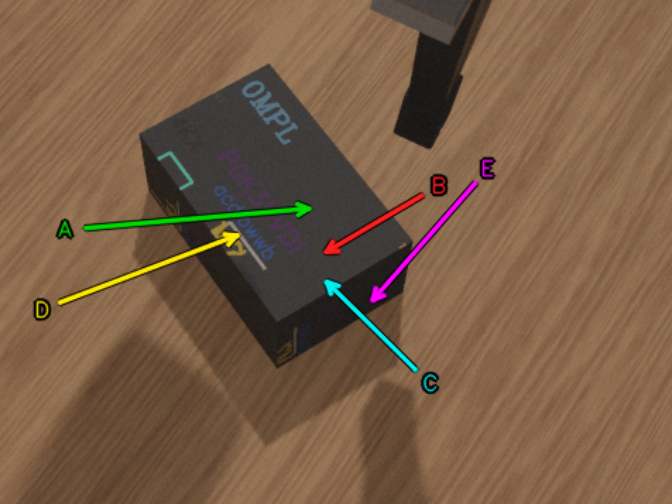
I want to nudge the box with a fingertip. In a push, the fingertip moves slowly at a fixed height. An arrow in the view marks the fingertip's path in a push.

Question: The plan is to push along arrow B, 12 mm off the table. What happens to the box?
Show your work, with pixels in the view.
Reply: The push goes from (422, 195) to (326, 251).
In the view, it goes mostly left.
The center of mass is at (273, 214). Projected to the push's height, it's at (273, 220).
The push's line passes below the center of mass.
Pushing left, below the center of mass, turns it clockwise.
Answer: It slides, and turns clockwise by about 25° (seen from above).
